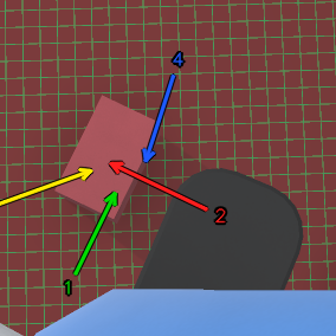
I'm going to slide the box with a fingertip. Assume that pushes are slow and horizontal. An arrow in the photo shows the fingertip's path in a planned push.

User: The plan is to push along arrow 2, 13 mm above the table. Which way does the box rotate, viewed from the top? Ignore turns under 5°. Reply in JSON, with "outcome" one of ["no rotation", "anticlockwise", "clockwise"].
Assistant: {"outcome": "no rotation"}
